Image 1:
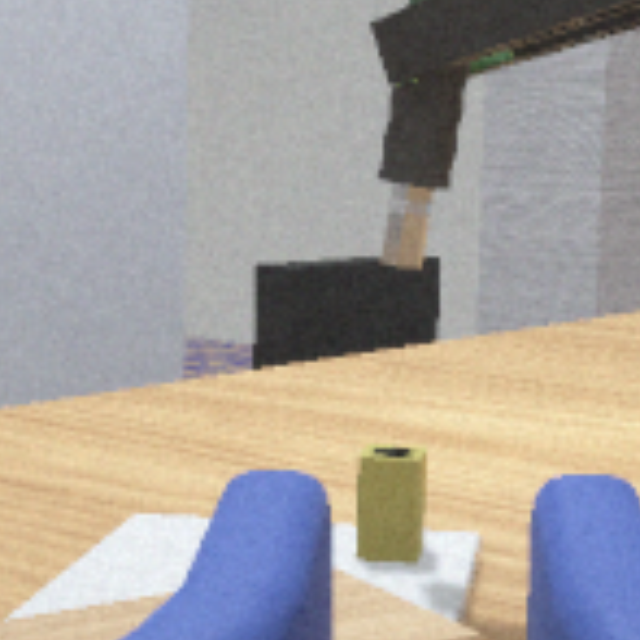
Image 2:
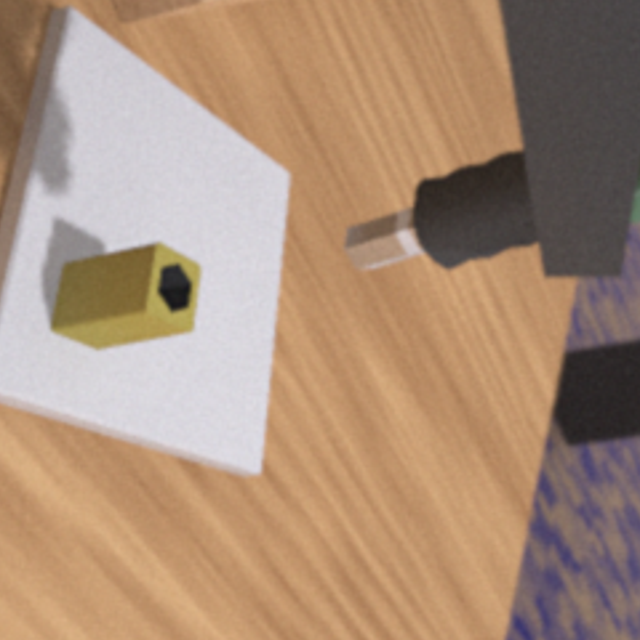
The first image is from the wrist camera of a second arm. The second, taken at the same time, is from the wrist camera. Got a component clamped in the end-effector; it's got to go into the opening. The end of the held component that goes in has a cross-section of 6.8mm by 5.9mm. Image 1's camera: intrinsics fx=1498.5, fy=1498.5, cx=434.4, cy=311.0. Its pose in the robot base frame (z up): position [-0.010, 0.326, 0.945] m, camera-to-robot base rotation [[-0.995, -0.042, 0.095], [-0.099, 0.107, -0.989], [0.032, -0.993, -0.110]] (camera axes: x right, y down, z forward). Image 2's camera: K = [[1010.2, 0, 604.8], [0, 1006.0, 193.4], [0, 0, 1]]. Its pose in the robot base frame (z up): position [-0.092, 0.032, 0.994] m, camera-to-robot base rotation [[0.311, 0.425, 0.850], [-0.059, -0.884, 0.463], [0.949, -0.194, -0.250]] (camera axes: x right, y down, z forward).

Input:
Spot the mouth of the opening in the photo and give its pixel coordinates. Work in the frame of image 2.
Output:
(175, 287)

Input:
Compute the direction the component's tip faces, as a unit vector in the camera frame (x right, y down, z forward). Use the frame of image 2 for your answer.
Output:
[-0.90, 0.27, 0.34]

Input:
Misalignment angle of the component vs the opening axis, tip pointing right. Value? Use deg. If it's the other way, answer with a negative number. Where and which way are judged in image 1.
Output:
-7

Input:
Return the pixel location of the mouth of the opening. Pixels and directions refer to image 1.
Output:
(393, 452)

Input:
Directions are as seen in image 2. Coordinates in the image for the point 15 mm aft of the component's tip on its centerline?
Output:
(451, 219)

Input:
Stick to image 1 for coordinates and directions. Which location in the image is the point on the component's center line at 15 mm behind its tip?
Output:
(416, 170)

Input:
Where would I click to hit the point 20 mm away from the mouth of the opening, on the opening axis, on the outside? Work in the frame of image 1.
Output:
(397, 327)

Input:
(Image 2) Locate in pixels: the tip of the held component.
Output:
(358, 248)

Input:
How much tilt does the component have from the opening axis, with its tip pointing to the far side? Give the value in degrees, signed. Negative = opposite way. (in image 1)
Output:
3

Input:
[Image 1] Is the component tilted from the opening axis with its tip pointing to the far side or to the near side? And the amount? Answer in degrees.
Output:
Far side, 3°

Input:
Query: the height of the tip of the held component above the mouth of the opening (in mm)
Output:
30.0 mm

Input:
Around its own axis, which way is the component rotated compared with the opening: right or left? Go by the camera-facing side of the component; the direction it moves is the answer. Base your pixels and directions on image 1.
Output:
Left

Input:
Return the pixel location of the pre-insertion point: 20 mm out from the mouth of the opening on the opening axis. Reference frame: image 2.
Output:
(296, 263)

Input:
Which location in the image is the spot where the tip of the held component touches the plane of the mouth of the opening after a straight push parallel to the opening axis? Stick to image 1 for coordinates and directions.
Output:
(396, 452)

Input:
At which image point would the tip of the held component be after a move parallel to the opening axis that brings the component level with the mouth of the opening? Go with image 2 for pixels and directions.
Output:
(173, 286)

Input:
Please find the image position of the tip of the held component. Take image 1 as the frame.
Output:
(401, 264)

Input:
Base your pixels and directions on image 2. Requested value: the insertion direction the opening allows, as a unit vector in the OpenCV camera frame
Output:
[-0.95, 0.19, 0.25]

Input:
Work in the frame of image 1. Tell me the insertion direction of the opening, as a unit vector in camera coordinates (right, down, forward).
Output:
[-0.03, 0.99, 0.11]

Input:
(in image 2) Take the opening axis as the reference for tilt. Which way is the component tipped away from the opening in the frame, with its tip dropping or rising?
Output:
dropping
